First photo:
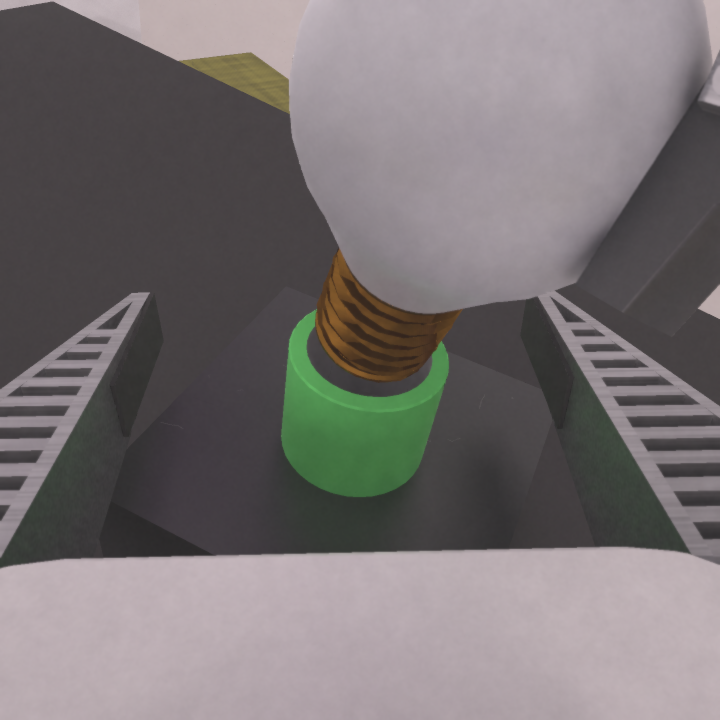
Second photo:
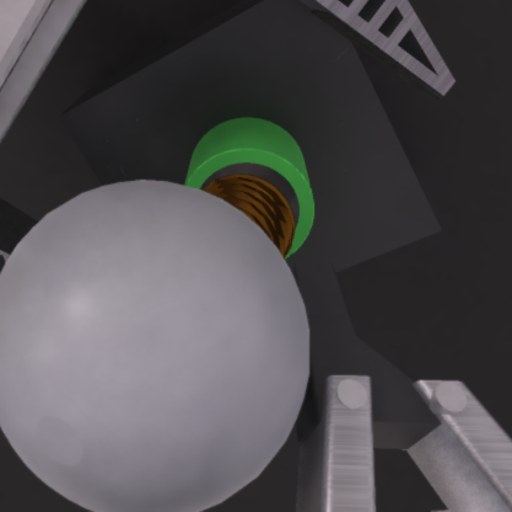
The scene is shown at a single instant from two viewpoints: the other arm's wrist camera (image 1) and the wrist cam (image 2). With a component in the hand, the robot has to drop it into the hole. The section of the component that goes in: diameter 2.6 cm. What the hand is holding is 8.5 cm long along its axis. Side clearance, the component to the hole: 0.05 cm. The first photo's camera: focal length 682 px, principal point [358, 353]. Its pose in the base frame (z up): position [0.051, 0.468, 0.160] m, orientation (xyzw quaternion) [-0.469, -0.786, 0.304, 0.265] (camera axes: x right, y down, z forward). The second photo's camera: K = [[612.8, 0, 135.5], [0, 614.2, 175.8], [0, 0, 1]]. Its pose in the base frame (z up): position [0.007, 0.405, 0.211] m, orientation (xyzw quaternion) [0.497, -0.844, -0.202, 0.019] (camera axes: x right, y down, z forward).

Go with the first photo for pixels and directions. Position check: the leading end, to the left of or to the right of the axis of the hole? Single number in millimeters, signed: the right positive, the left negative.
-0.1
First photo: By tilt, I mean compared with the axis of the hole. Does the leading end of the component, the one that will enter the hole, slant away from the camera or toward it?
away
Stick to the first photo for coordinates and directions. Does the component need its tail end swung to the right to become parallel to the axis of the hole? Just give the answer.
No
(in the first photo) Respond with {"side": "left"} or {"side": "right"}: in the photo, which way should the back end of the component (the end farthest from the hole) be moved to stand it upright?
{"side": "left"}
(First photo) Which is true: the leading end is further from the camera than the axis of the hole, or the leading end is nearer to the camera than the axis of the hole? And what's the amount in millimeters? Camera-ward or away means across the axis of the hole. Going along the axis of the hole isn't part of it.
Nearer, 0.1 mm
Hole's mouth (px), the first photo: [369, 350]
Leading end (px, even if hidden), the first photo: [373, 330]
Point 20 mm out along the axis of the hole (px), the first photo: [384, 274]
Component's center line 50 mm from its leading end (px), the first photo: [465, 148]
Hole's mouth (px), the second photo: [246, 211]
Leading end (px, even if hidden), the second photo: [246, 220]
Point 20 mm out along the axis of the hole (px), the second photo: [245, 247]
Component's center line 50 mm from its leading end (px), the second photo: [165, 316]
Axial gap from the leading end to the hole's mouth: 5.7 mm
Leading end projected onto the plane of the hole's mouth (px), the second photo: [246, 211]
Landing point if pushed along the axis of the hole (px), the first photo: [369, 350]
